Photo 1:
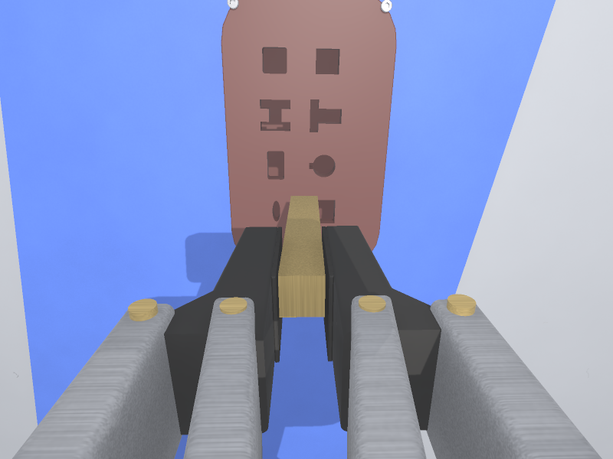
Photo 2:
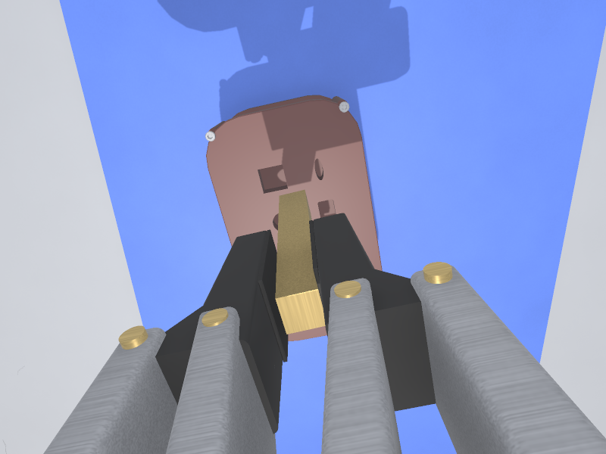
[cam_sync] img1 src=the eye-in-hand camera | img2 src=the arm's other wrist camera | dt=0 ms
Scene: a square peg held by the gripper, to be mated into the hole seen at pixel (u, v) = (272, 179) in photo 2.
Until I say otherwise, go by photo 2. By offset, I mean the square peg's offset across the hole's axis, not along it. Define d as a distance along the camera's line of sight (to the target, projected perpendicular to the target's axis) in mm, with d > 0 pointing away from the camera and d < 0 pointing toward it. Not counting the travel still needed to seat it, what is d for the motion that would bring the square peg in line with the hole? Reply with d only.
-4.5

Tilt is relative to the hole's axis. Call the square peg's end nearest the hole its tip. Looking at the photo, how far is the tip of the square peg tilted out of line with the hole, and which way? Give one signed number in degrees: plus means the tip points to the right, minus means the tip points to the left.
-2°

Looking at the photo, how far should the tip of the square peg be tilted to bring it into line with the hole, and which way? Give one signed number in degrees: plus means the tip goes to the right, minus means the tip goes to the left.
2°

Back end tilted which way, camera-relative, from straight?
Away from the camera.

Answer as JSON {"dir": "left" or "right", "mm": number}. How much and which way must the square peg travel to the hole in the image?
{"dir": "left", "mm": 10.6}

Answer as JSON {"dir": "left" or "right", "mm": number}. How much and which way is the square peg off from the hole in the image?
{"dir": "right", "mm": 10.6}

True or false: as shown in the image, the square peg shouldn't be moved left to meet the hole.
False
